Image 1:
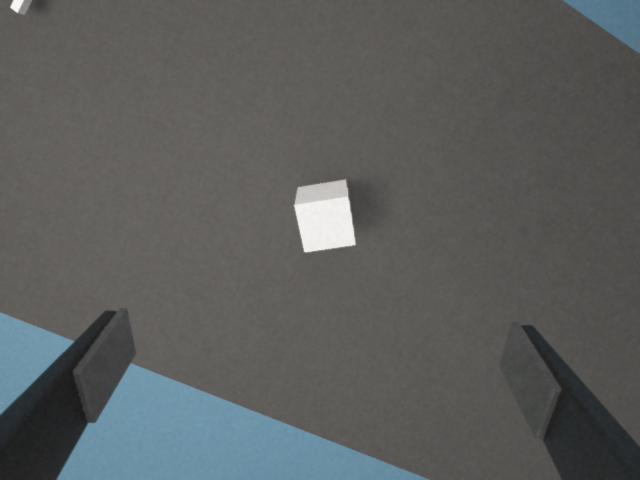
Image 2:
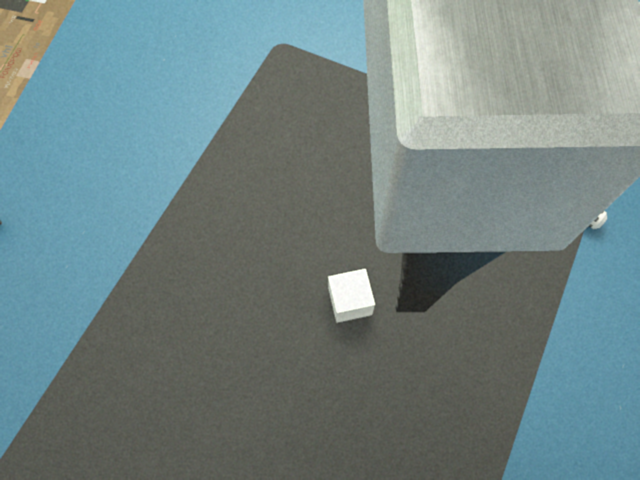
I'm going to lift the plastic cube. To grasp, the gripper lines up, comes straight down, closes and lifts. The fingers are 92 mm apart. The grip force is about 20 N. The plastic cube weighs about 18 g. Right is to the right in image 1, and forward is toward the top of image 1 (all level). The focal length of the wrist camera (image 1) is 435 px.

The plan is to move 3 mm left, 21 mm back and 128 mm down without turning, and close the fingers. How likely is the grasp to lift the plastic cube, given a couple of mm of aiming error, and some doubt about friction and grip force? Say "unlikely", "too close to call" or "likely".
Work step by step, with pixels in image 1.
Open fingertips: (232, 212) and (404, 217)
Their height above the table: 16 mm
Way in: clear.
The fingers overlap it by 11 mm from their tips.
Width at the pads: 28 mm
Once gripped, the pads press on it about 5° from head-on.
Weight: about 18 g
Center of mass: (325, 215), 1 mm horizontally from the middle of where it's gripped
The pads can hold that.
Answer: likely

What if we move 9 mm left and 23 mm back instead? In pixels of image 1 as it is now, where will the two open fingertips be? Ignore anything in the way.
(115, 399) and (453, 411)

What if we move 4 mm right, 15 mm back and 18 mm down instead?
(178, 332) and (485, 342)

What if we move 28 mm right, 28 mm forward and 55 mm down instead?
(266, 159) and (543, 169)

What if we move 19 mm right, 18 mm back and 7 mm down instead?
(221, 369) and (550, 380)

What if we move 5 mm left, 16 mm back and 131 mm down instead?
(228, 200) and (400, 206)
